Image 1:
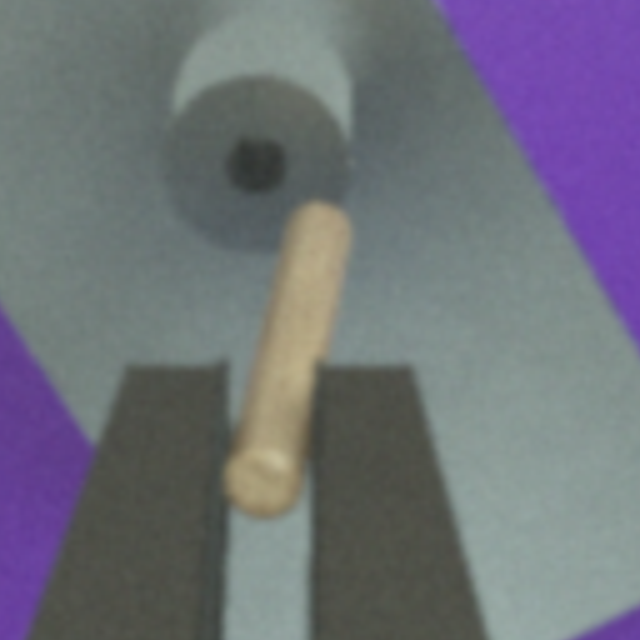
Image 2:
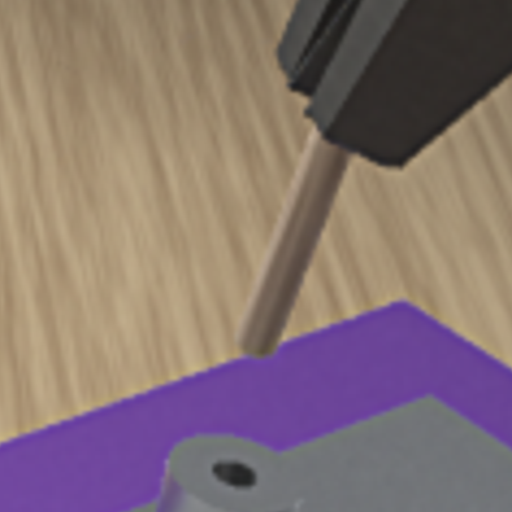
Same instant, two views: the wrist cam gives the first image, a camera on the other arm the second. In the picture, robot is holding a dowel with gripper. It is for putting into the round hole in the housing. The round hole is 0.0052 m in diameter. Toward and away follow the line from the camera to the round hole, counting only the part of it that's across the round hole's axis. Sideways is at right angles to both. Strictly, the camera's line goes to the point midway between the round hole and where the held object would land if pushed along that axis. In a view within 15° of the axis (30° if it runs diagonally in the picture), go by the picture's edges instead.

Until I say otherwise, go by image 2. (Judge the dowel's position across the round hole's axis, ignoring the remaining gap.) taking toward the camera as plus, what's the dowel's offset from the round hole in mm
-5.1 mm
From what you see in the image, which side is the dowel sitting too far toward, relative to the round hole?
The left
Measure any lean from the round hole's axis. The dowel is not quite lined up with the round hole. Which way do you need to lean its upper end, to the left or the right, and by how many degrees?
To the left, 5°
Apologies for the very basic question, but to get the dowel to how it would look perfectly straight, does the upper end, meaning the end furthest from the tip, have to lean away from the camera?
Yes
